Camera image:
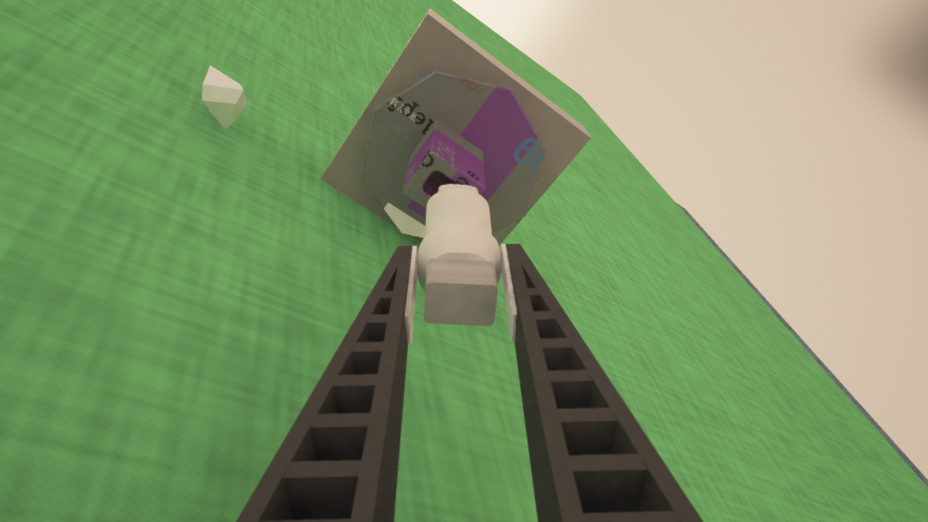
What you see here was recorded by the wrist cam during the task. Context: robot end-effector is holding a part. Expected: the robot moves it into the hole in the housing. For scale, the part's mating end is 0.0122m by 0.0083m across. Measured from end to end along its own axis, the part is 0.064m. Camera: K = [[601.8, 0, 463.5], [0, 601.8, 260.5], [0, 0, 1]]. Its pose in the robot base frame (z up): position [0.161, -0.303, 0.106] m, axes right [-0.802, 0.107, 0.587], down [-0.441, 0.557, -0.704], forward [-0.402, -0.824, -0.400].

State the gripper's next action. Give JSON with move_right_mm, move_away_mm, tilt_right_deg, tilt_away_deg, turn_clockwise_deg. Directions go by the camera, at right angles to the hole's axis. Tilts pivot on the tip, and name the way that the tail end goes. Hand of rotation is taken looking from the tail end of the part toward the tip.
{"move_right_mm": -4.4, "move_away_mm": 1.5, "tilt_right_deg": -1, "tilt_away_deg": -1, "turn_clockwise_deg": 32}
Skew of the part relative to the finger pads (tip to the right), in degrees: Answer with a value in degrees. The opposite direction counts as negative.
0
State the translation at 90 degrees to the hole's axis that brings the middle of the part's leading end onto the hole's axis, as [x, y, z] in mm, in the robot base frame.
[3.0, -0.4, -3.6]
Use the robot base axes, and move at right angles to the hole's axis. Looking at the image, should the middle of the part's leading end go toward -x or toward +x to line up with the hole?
+x
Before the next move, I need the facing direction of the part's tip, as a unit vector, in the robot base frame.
[-0.11, -0.99, 0.00]
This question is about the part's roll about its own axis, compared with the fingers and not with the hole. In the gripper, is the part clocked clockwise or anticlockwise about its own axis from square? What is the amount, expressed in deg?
5° clockwise
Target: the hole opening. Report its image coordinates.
(443, 190)
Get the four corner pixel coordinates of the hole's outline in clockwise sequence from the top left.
(435, 170), (467, 191), (451, 211), (420, 190)
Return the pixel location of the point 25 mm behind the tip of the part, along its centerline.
(458, 226)
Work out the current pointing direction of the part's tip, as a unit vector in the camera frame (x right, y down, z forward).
[-0.02, -0.50, 0.86]
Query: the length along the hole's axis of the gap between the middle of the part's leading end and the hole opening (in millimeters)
3
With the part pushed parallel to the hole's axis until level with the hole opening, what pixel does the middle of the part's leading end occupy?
(457, 187)
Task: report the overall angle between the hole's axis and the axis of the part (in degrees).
2
